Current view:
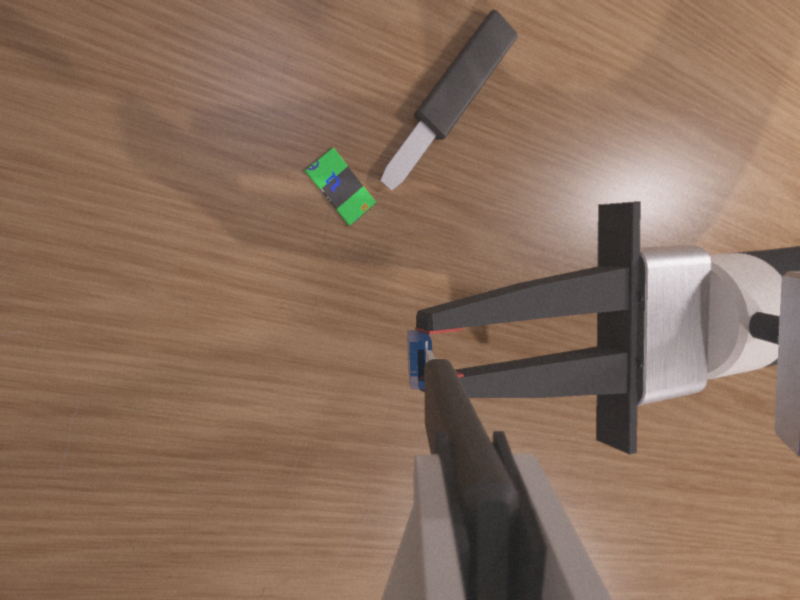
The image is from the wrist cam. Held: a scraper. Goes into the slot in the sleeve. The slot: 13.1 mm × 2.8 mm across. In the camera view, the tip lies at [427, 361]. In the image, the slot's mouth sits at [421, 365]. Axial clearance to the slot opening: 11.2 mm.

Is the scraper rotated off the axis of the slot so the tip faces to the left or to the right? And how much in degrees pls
0°

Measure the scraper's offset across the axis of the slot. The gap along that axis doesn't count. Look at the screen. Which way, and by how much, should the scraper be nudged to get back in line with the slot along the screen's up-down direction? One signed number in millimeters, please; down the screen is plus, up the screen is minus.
+4.1 mm

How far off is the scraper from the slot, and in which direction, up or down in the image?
4.1 mm up

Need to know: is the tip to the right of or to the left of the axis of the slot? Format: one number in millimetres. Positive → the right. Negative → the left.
1.6

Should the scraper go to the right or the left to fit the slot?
It should go to the left.
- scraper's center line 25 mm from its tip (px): [432, 378]
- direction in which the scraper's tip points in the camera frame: [-0.03, -0.12, 0.99]
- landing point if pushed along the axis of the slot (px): [425, 355]
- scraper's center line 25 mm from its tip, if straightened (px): [432, 378]
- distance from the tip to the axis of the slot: 4.4 mm
